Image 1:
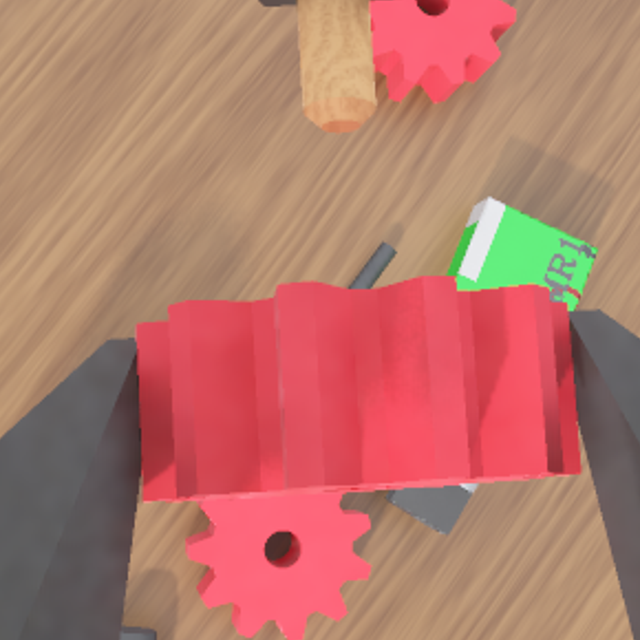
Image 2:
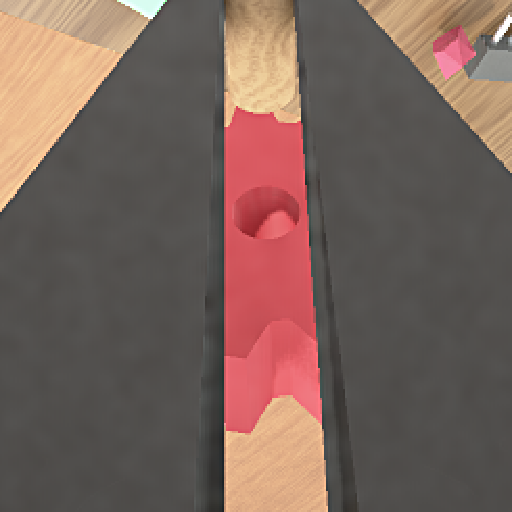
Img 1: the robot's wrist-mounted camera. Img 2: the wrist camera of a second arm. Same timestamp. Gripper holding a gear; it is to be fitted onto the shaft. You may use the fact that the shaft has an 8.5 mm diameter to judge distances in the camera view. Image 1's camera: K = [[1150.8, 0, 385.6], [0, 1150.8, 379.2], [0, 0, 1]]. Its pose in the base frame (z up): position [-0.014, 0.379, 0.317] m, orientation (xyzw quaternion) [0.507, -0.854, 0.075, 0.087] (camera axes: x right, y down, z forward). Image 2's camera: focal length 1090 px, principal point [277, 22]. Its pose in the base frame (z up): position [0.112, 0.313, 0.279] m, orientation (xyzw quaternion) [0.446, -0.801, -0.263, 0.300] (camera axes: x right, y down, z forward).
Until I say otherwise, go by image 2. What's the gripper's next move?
It's lined up and straight, so guide it straight on.
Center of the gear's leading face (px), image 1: [352, 320]
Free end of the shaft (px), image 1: [340, 126]
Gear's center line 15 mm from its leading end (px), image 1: [361, 452]
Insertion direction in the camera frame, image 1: [-0.06, -0.99, 0.11]
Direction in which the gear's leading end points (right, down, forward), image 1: [-0.06, -0.99, 0.11]
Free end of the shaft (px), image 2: [262, 101]
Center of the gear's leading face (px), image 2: [265, 212]
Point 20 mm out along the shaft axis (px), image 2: [265, 199]
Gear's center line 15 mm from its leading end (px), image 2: [267, 274]
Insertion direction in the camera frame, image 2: [-0.01, -0.76, -0.65]
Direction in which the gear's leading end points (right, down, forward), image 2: [-0.01, -0.76, -0.65]
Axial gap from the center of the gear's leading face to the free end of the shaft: 22.8 mm
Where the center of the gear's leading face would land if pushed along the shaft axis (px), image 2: [262, 101]
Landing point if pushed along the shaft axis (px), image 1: [340, 126]
